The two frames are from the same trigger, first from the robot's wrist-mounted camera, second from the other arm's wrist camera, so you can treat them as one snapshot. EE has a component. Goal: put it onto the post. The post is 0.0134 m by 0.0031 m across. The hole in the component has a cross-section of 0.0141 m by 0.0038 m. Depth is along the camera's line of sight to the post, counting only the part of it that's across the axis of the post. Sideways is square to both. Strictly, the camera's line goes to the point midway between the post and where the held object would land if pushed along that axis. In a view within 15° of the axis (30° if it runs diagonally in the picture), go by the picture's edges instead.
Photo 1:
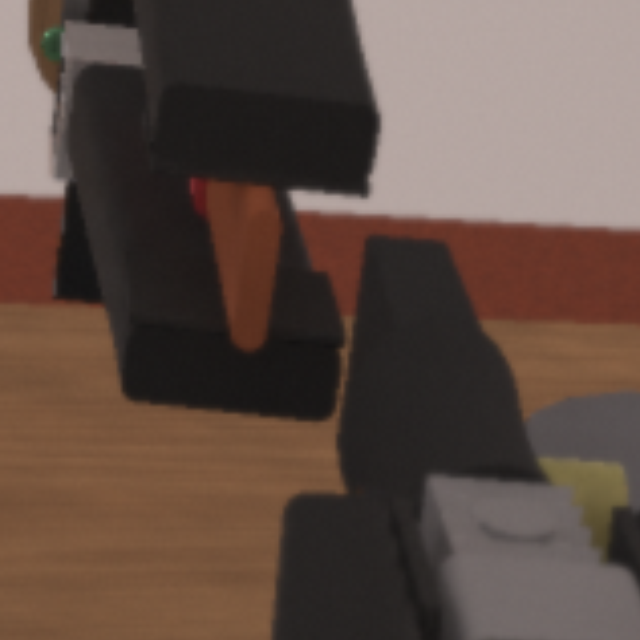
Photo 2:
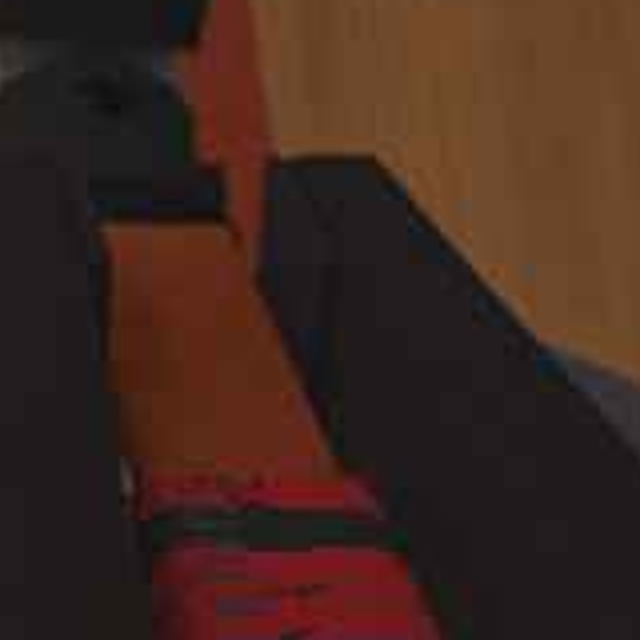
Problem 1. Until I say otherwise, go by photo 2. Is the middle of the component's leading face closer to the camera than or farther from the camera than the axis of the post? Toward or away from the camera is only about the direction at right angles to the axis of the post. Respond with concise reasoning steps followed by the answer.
Photo 2: leading end at (154, 370), post at (146, 243)
Photo 1: leading end at (393, 328), post at (256, 281)
Let g be the gap along the axis, d the offset away from photo 2's camera, and s the offset to the right in photo 2
s ≈ -2.8 mm
In photo 2 it looks -9.1 mm out along the axis: 0.45 g - 0.89 d - 0.01 s = -9.1
In photo 1 it looks 6.7 mm out along the axis: 0.35 g + 0.61 d + 0.71 s = 6.7
Solving: g = 3.7 mm, d = 12.1 mm
So: Farther
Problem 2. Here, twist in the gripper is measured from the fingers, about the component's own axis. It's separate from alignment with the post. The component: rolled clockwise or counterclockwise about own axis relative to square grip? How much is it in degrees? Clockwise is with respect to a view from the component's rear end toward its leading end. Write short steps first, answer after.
Across its leading end, its midline runs from (38, 365) to (269, 375)
Square in the fingers, that would run from (39, 359) to (269, 381)
So it's rolled about 3° clockwise
So: Clockwise, 3 degrees
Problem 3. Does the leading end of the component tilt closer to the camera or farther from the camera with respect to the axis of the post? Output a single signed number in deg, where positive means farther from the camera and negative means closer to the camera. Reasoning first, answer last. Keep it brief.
Leading end at (154, 370)
50 mm back along its center line: (84, 128)
If it were straight, that would be at (65, 117)
The difference has a component of 15.9 px farther from the camera
At about 9.9 px/mm, that's 15.9 / 9.9 = 1.6 mm
Its rear end leans asin(1.6 / 50) = 2° that way, so its leading end points closer to the camera
So: -2
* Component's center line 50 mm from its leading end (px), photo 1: (486, 599)
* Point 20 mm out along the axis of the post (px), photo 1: (275, 363)
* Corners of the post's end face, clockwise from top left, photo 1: (249, 210), (283, 214), (263, 351), (229, 347)
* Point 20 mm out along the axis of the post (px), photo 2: (106, 138)
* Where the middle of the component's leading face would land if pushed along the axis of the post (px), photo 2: (162, 393)
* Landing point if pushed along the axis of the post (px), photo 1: (388, 314)
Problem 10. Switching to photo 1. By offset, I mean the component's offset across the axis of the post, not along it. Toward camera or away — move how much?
6.4 mm toward the camera.
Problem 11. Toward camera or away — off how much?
6.4 mm away from the camera.
